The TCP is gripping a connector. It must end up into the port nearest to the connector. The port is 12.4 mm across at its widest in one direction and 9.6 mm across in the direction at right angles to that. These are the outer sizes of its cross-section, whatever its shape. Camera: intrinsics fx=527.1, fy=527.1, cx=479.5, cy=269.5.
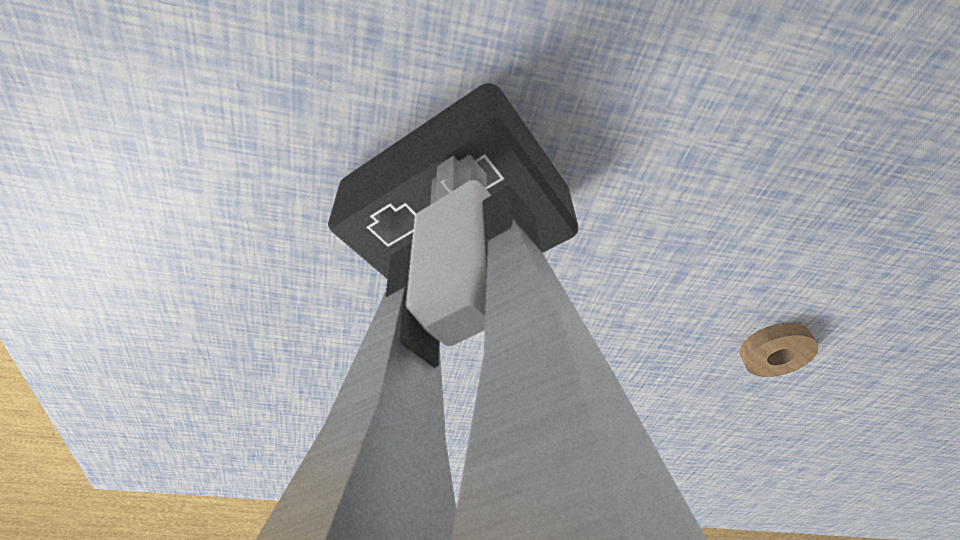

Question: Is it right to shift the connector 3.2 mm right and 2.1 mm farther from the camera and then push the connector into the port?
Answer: Yes. It's already straight, so go ahead.
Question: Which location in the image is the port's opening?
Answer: x=472, y=180
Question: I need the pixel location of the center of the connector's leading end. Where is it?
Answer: x=459, y=176
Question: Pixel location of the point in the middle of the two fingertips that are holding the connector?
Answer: x=460, y=236
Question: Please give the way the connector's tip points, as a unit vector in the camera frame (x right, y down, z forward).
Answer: [-0.03, -0.69, 0.72]
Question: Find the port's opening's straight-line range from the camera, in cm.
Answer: 13.3 cm
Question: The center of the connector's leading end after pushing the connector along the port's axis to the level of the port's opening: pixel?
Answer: x=459, y=173
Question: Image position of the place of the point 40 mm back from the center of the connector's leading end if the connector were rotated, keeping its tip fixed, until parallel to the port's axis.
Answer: x=459, y=294
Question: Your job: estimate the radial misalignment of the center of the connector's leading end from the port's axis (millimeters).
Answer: 3.8 mm
